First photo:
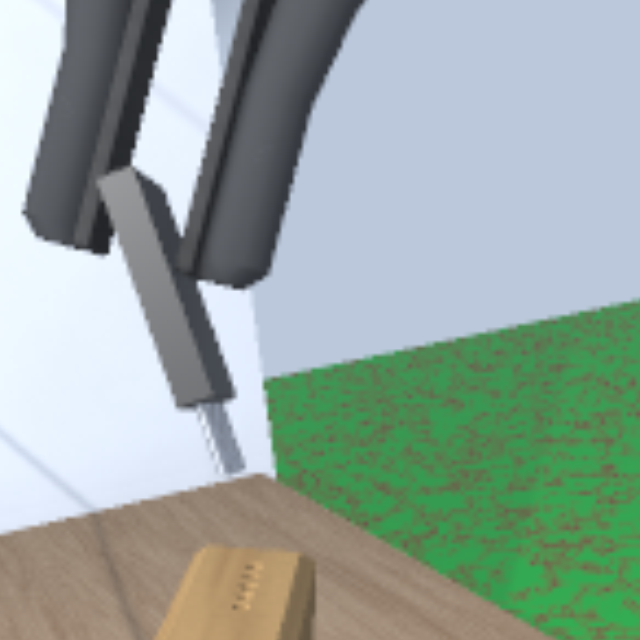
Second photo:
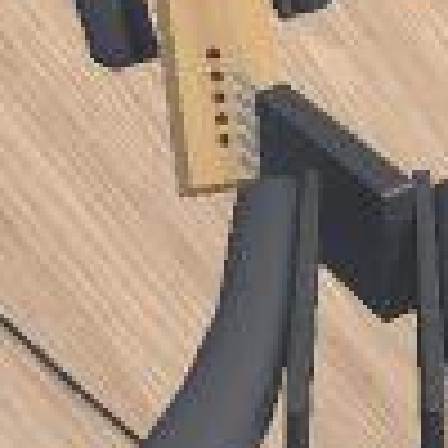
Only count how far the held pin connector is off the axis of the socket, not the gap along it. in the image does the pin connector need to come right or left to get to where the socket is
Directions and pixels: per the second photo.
left
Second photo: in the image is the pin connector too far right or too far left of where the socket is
too far right
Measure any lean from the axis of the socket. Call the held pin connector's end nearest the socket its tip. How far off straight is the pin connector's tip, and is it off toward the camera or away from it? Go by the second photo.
19°, toward the camera
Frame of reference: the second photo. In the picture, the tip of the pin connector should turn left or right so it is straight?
right
